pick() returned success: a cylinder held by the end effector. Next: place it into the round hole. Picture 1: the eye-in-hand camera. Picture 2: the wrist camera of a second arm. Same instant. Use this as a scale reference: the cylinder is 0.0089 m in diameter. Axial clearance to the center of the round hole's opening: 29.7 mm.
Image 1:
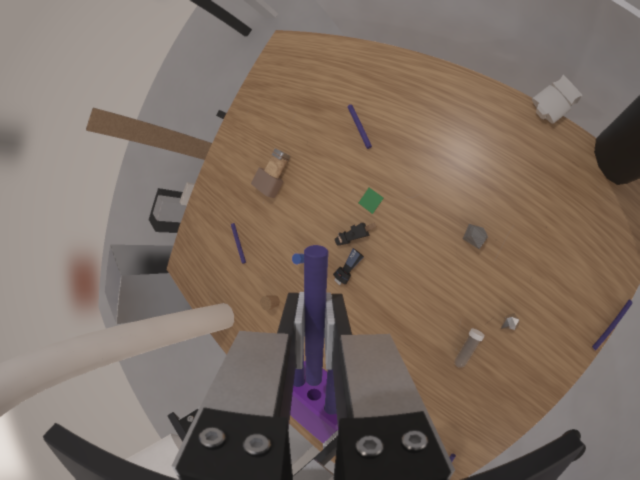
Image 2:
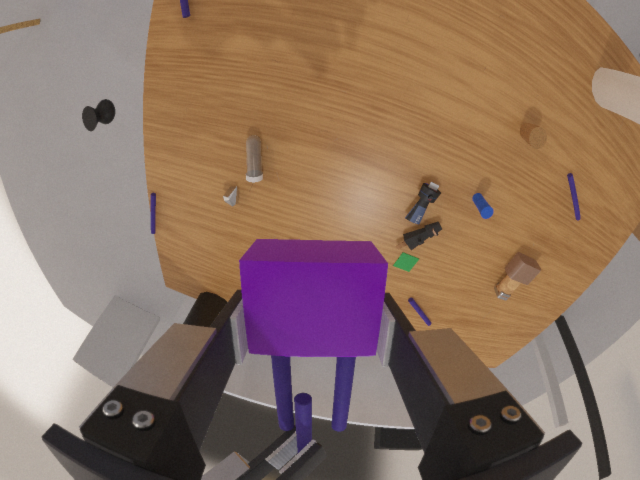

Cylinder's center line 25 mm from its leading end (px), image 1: [314, 352]
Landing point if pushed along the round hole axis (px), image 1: [313, 404]
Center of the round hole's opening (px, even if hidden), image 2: [313, 346]
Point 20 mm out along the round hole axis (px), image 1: [314, 378]
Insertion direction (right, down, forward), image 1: [-0.03, 0.90, 0.44]
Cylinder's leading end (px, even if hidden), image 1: [313, 379]
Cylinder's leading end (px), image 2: [303, 398]
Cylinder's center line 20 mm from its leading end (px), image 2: [303, 421]

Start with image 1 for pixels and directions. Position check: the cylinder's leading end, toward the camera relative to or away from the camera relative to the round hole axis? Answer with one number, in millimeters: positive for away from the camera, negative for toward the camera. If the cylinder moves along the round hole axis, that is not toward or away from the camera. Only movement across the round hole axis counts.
-7
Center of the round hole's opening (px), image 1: [314, 394]
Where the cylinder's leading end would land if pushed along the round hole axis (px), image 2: [302, 353]
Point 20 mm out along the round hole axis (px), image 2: [313, 377]
